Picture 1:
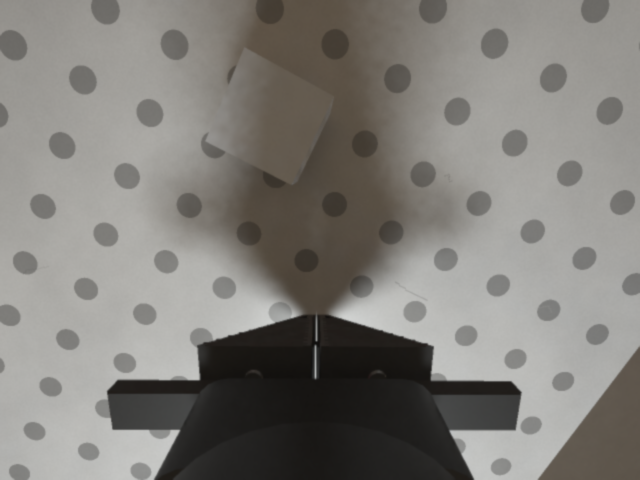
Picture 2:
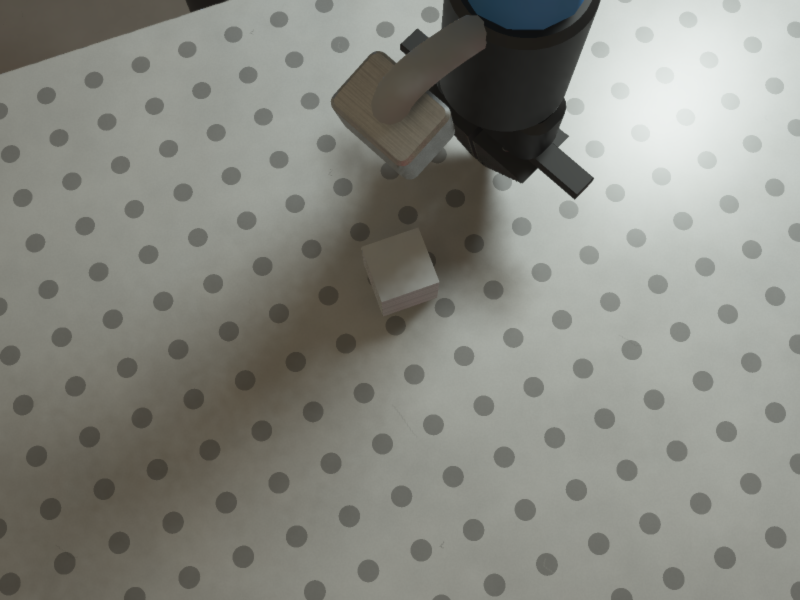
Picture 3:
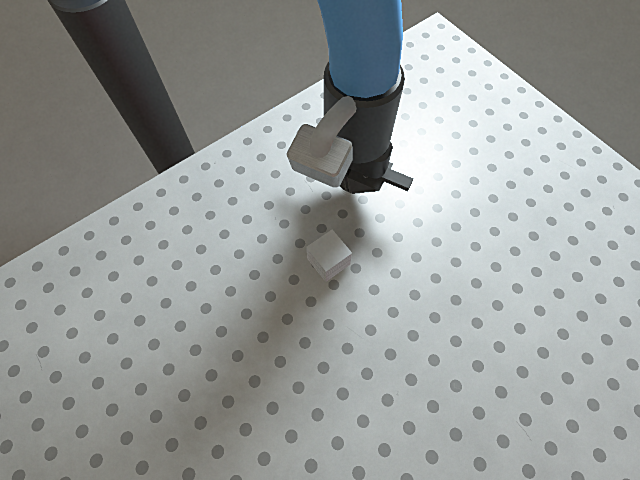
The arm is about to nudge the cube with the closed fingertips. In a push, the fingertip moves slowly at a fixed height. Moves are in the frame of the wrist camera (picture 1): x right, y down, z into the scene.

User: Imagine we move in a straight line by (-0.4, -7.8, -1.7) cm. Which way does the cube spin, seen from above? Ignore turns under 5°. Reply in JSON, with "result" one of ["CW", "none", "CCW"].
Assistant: {"result": "CCW"}
